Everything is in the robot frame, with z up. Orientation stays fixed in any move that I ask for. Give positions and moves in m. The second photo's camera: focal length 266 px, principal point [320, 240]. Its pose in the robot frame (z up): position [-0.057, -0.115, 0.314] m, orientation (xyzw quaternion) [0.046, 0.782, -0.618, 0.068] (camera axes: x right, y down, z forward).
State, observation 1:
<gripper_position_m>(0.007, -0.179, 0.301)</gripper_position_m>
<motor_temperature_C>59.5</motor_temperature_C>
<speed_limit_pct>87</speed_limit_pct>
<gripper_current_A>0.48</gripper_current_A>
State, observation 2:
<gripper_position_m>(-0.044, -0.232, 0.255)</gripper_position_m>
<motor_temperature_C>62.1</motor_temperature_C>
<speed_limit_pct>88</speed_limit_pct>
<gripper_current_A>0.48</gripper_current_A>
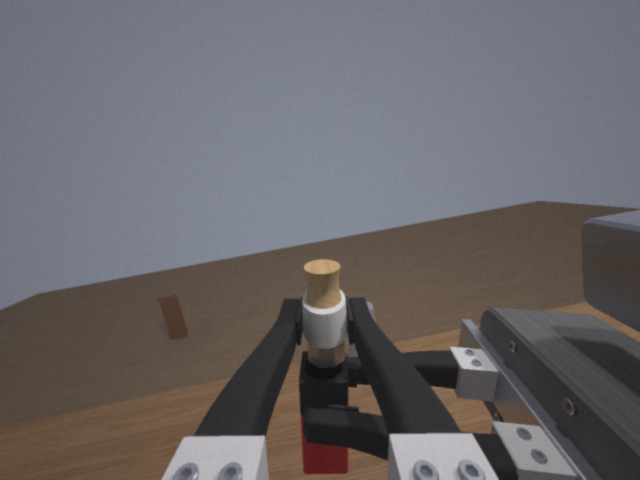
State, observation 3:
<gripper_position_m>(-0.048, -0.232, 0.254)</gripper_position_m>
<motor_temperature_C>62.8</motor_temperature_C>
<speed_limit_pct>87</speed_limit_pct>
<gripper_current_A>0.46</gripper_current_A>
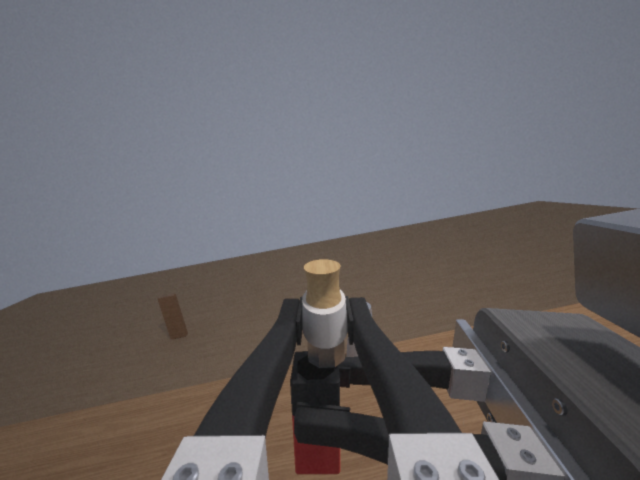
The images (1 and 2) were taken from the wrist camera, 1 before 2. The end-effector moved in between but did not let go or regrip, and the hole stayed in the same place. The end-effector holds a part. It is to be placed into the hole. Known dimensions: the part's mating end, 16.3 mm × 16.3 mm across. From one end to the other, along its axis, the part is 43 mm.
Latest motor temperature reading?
62.8 C
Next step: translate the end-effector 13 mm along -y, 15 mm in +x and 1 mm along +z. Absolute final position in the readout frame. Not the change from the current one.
(-0.033, -0.245, 0.255)
